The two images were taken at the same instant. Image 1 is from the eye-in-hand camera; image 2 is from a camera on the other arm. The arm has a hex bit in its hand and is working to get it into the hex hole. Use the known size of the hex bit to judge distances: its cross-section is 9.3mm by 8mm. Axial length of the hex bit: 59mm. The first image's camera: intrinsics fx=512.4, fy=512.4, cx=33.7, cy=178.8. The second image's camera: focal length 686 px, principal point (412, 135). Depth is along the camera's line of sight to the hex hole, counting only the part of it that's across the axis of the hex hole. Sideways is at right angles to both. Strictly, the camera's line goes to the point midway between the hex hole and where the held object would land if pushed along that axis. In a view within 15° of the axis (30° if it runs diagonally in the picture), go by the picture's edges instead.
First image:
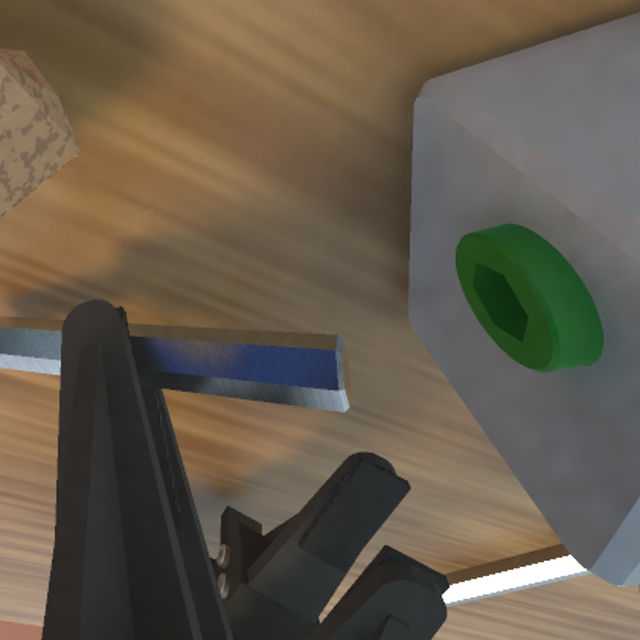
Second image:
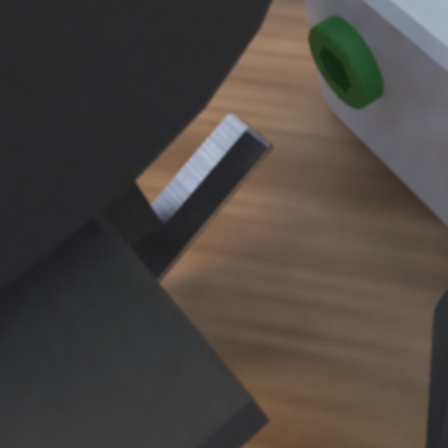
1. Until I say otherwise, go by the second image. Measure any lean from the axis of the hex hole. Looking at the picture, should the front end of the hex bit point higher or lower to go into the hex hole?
lower
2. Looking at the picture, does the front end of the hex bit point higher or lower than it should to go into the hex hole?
higher
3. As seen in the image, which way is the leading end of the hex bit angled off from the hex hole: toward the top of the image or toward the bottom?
top
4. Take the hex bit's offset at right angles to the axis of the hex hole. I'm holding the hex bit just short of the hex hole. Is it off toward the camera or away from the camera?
It's off toward the camera.
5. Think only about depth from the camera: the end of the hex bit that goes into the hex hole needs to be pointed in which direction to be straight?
Away from the camera
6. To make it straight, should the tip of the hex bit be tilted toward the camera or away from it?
The tip should be tilted 15° away from the camera.
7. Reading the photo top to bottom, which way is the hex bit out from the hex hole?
Toward the bottom
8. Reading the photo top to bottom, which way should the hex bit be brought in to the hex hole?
Toward the top
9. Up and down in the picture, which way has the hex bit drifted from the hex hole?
Down
